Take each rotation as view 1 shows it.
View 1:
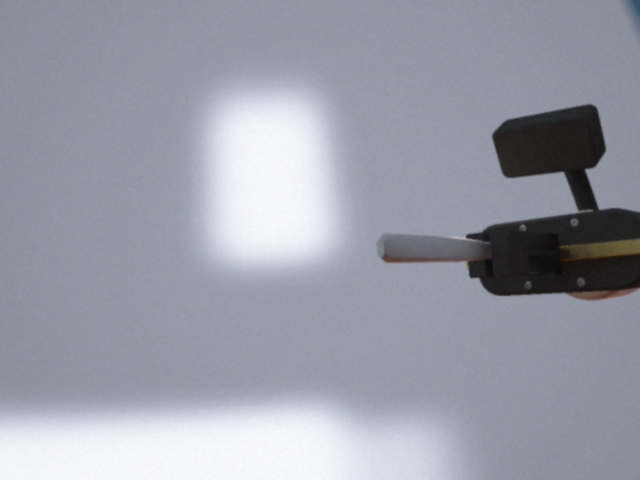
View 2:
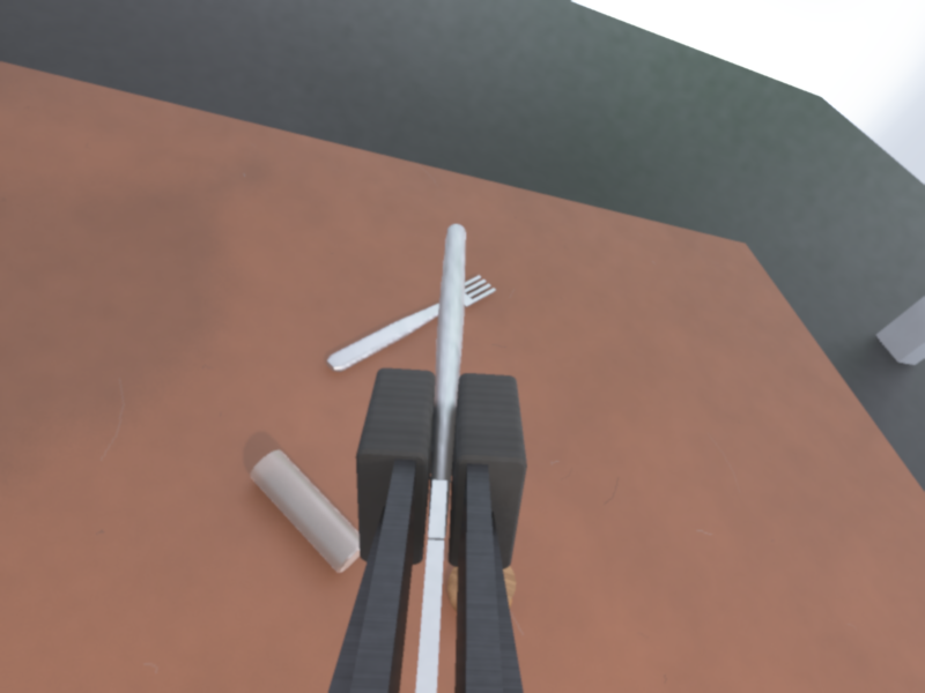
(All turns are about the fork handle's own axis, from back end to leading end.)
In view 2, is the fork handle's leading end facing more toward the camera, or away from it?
Away
